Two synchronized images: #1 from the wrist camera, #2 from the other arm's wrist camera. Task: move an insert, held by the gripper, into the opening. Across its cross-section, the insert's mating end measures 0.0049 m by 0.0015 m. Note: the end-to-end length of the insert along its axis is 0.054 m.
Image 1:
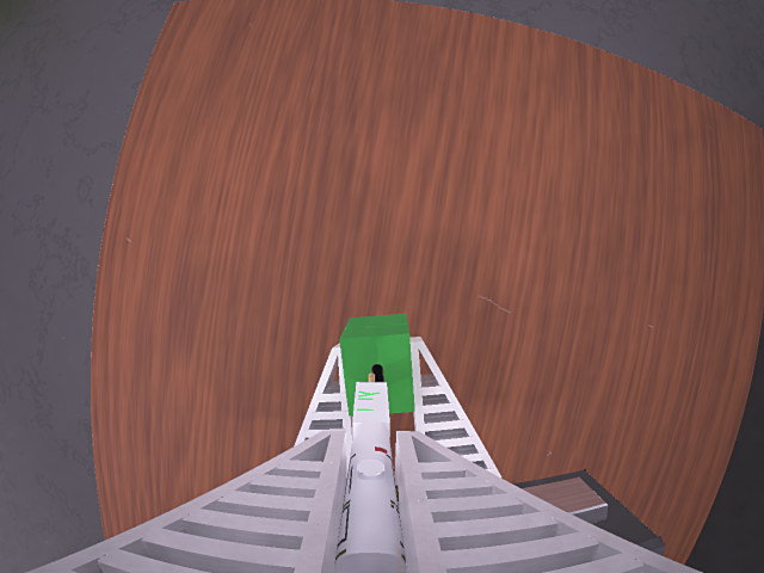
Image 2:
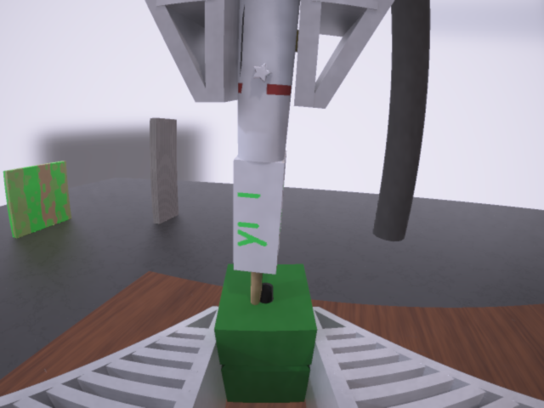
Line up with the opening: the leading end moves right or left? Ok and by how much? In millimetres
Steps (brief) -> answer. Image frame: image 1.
Leading end at (371, 382), opening at (378, 376)
Gap along the axis ≈ 0.2 mm
Pushed straight in, it lands at (371, 382)
Its miss has a component of 5.8 px left
Scale that way ≈ 4.43 px/mm
Offset = 5.8 / 4.43 = 1.3 mm
So: 1.3 mm right
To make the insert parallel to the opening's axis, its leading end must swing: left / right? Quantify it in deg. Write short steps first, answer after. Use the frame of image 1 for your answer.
Leading end at (371, 382)
50 mm back along its center line: (370, 554)
If it were straight, that would be at (348, 538)
The difference has a component of 24.2 px right
At about 8.81 px/mm, that's 24.2 / 8.81 = 2.7 mm
Its back end leans asin(2.7 / 50) = 3° that way, so its leading end points left
So: 3° right
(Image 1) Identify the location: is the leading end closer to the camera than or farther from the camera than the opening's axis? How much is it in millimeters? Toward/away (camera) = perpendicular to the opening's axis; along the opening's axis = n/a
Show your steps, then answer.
Image 1: leading end at (371, 382), opening at (378, 376)
Image 2: leading end at (256, 295), opening at (265, 292)
Let g be the gap along the axis, d the offset away from image 1's camera, and s the offset to the right in image 1
s ≈ -1.3 mm
In image 1 it looks 1.5 mm out along the axis: 0.35 g + 0.94 d + 0.02 s = 1.5
In image 2 it looks -0.6 mm out along the axis: 0.79 g - 0.6 d - 0.13 s = -0.6
Solving: g = 0.2 mm, d = 1.5 mm
So: 1.5 mm farther
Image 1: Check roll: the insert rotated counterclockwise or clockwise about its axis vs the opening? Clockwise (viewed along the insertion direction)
Clockwise
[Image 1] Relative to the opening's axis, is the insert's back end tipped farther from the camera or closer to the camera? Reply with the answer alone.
Farther
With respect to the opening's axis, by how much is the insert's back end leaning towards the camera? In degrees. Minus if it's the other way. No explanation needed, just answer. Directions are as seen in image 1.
-3
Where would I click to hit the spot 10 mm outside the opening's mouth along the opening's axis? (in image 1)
(376, 393)
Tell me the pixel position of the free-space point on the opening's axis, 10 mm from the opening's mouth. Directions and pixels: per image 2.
(265, 242)
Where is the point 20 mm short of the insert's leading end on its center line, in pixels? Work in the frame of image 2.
(260, 185)
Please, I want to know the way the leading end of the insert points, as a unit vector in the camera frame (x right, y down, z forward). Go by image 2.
[-0.06, 0.92, 0.40]
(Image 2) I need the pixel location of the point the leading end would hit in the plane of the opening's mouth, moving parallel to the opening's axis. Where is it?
(256, 296)
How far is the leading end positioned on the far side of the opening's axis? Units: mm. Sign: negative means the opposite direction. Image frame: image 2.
-1.2
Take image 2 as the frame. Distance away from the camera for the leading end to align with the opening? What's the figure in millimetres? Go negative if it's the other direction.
+1.2
